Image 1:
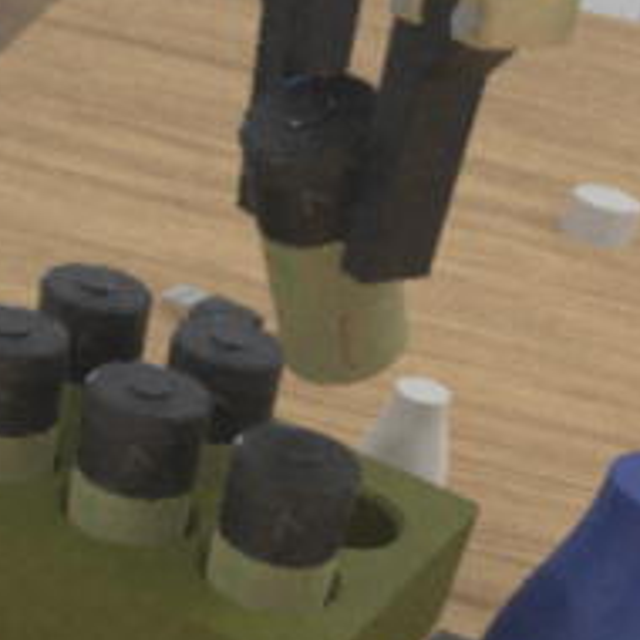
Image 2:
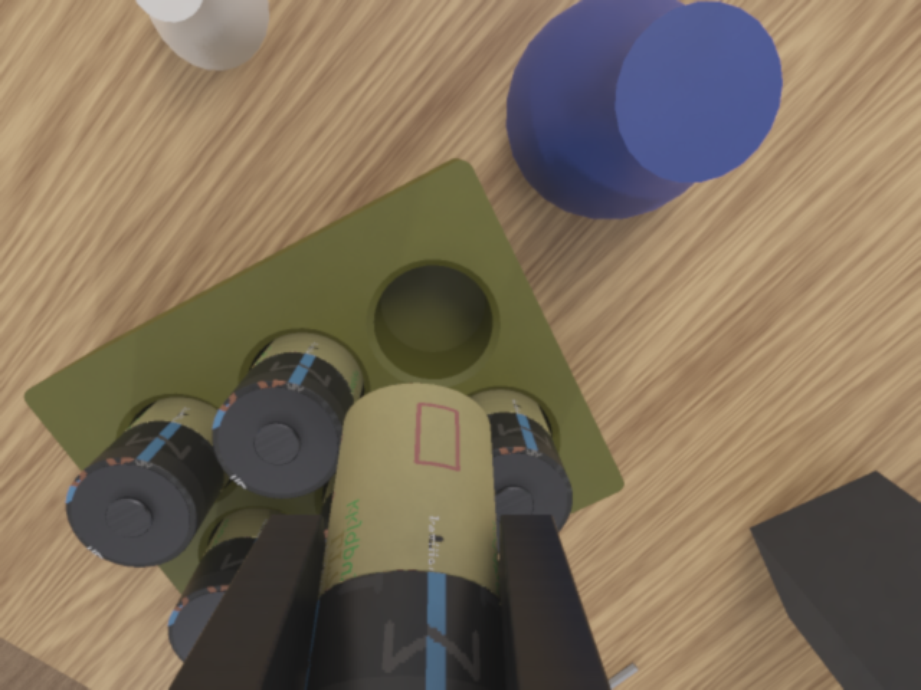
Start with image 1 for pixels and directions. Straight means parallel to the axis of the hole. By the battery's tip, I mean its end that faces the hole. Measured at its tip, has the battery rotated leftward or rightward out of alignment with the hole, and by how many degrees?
Rightward, 20°
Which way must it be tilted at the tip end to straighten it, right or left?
left
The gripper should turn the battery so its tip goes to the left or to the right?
So the tip goes to the left.
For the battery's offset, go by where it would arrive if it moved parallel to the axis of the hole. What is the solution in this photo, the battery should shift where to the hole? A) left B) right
B
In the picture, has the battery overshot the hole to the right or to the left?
It has overshot to the left.
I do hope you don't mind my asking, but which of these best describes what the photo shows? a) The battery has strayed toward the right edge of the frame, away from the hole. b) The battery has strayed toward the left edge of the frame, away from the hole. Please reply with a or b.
b
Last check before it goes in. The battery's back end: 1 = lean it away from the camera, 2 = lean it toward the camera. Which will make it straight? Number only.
1
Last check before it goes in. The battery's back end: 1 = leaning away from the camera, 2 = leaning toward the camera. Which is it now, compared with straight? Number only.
2
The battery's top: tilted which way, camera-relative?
Toward the camera.
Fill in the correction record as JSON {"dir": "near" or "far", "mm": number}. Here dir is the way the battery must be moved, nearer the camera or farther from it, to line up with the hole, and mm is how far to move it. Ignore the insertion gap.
{"dir": "far", "mm": 3.5}
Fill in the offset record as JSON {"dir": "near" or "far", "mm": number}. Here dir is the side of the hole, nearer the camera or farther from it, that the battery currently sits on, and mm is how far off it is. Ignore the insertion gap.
{"dir": "near", "mm": 3.5}
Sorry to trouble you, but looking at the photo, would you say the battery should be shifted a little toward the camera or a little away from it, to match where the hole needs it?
away
